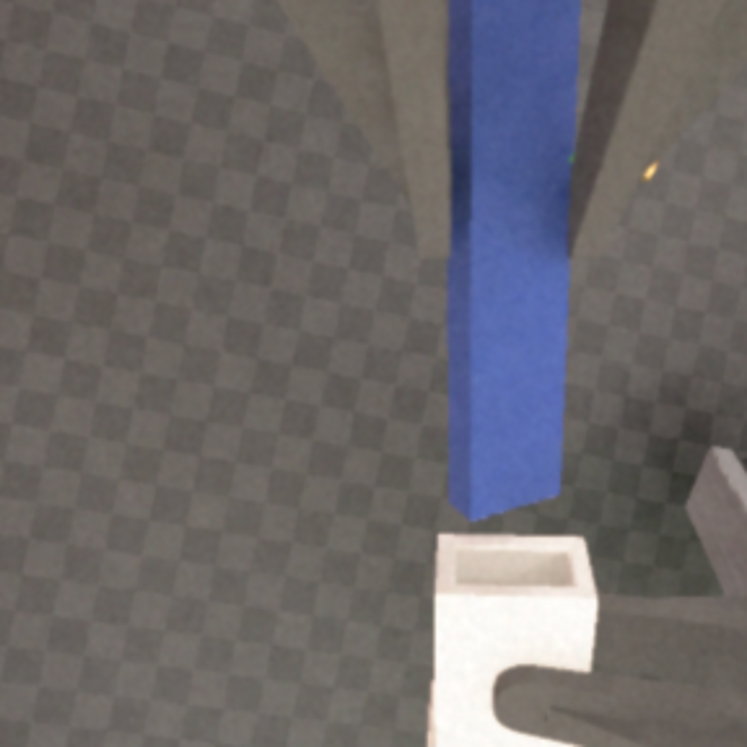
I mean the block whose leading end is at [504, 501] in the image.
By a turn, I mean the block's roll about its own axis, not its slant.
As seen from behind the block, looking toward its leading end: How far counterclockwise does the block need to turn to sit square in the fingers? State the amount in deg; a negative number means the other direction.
-31
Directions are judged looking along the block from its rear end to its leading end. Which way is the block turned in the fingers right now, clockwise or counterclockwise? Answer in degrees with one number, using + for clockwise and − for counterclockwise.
-31
